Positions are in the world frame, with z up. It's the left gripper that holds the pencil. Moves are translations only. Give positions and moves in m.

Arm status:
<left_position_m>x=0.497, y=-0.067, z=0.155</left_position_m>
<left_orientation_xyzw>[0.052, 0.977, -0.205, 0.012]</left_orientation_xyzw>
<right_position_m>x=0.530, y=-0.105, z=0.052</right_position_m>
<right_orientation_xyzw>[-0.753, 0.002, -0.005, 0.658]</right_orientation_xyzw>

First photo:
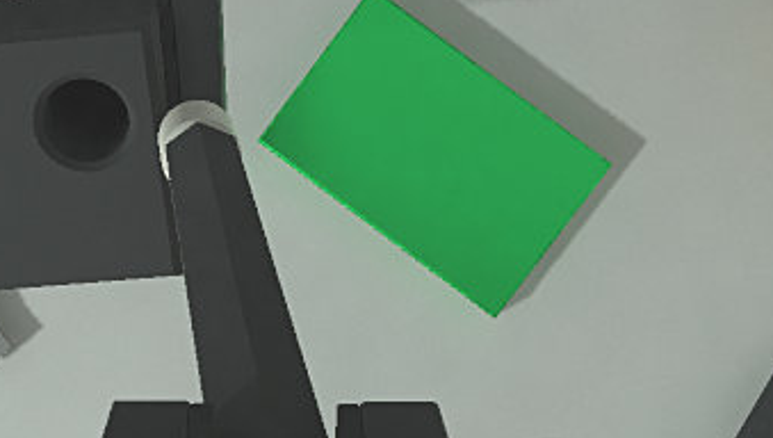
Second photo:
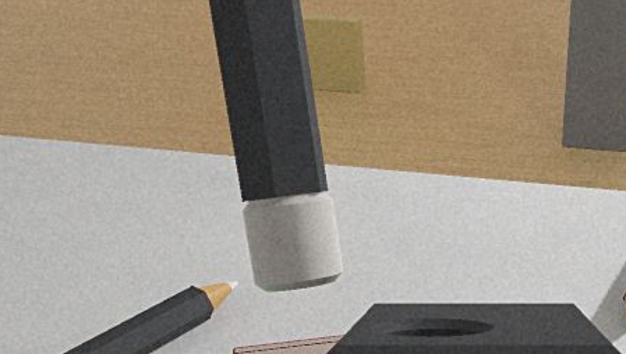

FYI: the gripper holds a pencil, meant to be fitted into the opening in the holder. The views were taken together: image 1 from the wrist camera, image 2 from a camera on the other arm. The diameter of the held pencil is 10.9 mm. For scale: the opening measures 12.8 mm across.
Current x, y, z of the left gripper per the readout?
x=0.497, y=-0.067, z=0.155
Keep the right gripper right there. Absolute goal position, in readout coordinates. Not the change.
x=0.530, y=-0.105, z=0.052
